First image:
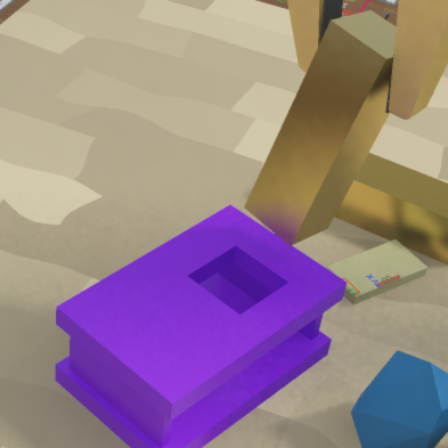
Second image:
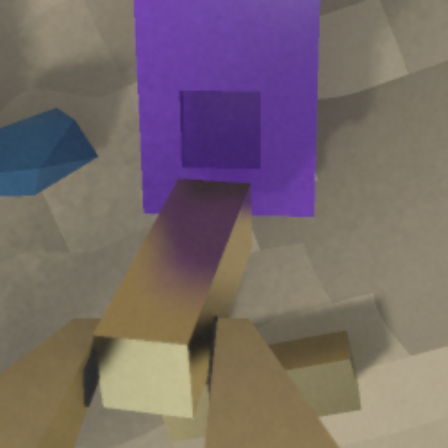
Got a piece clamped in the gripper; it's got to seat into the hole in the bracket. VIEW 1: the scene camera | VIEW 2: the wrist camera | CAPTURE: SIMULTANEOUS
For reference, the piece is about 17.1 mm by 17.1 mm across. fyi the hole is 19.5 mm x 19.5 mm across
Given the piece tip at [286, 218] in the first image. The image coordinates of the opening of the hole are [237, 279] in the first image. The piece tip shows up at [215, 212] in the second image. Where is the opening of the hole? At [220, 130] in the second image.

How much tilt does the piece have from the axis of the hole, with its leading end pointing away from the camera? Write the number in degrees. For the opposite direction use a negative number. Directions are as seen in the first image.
-5
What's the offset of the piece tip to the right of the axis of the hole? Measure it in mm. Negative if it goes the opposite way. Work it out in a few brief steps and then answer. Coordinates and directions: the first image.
Leading end at [286, 218], hole at [237, 279]
Gap along the axis ≈ 12.7 mm
Pushed straight in, it lands at [278, 253]
Its miss has a component of 35.4 px to the right
Scale that way ≈ 3.68 px/mm
Offset = 35.4 / 3.68 = 9.6 mm
Final answer: 9.6
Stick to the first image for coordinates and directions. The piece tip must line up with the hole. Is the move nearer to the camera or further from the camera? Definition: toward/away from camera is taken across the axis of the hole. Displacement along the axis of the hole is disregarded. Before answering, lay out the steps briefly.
The first image: leading end at [286, 218], hole at [237, 279]
The second image: leading end at [215, 212], hole at [220, 130]
Let g be the gap along the axis, d the offset away from the first image's camera, and s the offset to the right in the first image
s ≈ 9.6 mm
In the first image it looks 18.5 mm out along the axis: 0.74 g + 0.67 d - 0.01 s = 18.5
In the second image it looks 5.5 mm across the axis (right is positive): 0.81 d - 0.58 s = 5.5
Solving: g = 12.8 mm, d = 13.7 mm
Final answer: Nearer
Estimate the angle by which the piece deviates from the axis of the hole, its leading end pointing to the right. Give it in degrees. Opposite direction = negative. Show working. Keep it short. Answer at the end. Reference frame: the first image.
Leading end at [286, 218]
50 mm back along its center line: [364, 61]
If it were straight, that would be at [318, 57]
The difference has a component of 46.3 px to the right
At about 4.24 px/mm, that's 46.3 / 4.24 = 10.9 mm
Its rear end leans asin(10.9 / 50) = 13° that way, so its leading end points to the left
Final answer: -13
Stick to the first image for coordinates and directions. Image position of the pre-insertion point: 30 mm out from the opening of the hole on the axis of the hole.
[252, 192]
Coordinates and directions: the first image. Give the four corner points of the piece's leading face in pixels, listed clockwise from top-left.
[243, 207], [282, 191], [327, 228], [289, 246]
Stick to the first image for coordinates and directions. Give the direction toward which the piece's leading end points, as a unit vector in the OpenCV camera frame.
[-0.26, 0.73, 0.64]
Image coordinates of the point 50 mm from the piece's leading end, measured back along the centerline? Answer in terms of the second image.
[156, 349]
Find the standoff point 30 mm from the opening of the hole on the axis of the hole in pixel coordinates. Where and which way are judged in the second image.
[207, 166]
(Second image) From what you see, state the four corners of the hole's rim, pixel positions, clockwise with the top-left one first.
[179, 90], [260, 91], [260, 169], [181, 167]
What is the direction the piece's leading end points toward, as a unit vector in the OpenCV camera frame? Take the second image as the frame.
[0.19, -0.50, 0.84]
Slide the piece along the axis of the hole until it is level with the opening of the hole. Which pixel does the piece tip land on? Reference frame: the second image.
[220, 194]
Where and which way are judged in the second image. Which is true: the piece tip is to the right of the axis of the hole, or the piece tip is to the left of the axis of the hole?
Right
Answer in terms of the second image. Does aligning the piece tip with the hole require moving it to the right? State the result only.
No
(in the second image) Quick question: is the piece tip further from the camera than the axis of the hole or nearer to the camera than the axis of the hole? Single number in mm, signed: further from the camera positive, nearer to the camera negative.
16.0
